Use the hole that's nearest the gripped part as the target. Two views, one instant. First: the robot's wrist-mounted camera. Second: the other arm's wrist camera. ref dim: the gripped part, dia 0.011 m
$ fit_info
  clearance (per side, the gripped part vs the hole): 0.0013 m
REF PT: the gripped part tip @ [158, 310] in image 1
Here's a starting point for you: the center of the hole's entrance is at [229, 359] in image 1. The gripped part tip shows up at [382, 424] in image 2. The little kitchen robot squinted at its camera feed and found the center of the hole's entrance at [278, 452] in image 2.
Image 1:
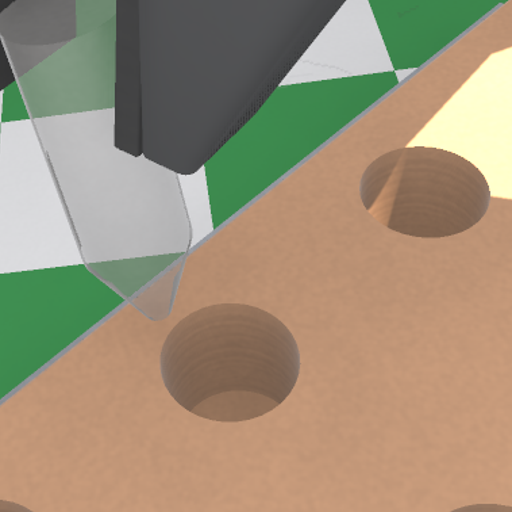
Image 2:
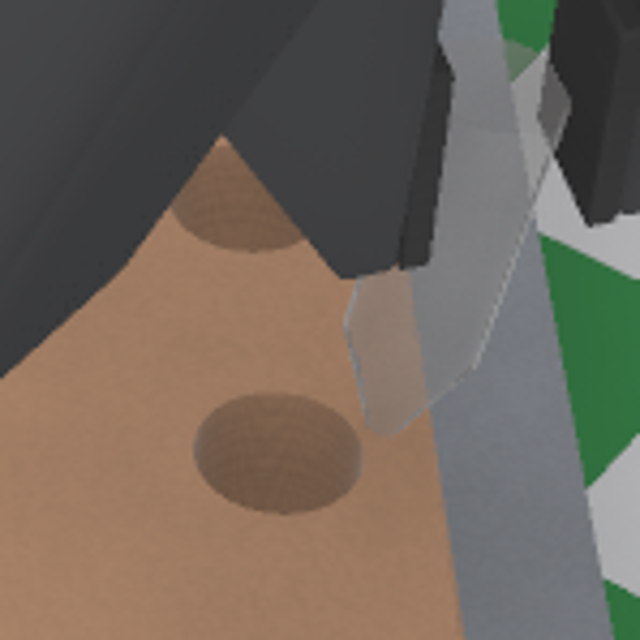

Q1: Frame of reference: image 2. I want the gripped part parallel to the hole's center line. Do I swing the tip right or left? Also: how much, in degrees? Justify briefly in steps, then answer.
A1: Tip at [382, 424]
30 mm back along its center line: [478, 146]
If it were straight, that would be at [420, 146]
The difference has a component of 57.4 px right
At about 13.49 px/mm, that's 57.4 / 13.49 = 4.3 mm
Its tail end leans asin(4.3 / 30) = 8° that way, so its tip points left
Final answer: 8° right

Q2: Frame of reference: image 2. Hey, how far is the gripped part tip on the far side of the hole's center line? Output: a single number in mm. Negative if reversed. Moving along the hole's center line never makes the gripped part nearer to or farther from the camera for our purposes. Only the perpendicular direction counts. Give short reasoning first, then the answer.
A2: Image 2: tip at [382, 424], hole at [278, 452]
Image 1: tip at [158, 310], hole at [229, 359]
Let g be the gap along the axis, d the offset away from image 2's camera, and s the offset to the right in image 2
s ≈ 7.9 mm
In image 2 it looks 3.2 mm out along the axis: 0.7 g + 0.72 d - 0.01 s = 3.2
In image 1 it looks 5.4 mm out along the axis: 0.56 g - 0.41 d + 0.72 s = 5.4
Solving: g = 1.6 mm, d = 3.0 mm
Final answer: 3.0

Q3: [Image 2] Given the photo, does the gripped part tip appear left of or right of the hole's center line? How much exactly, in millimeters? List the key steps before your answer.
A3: Tip at [382, 424], hole at [278, 452]
Gap along the axis ≈ 1.7 mm
Pushed straight in, it lands at [380, 438]
Its miss has a component of 99.9 px right
Scale that way ≈ 12.56 px/mm
Offset = 99.9 / 12.56 = 8.0 mm
Final answer: 8.0 mm right

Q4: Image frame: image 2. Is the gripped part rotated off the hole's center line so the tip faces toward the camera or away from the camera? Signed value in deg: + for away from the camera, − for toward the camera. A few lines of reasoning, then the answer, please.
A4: If it were straight, the gripped part would be seen about 45° from end-on
It's seen about 47° from end-on
Its tail end leans 47 - 45 = 2° away from the camera, so its tip points toward the camera
Final answer: -2
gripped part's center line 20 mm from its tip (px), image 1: [110, 160]
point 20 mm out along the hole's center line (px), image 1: [213, 224]
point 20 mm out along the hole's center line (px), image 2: [298, 273]
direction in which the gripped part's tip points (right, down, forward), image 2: [-0.11, 0.69, 0.71]
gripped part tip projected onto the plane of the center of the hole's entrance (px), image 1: [160, 320]
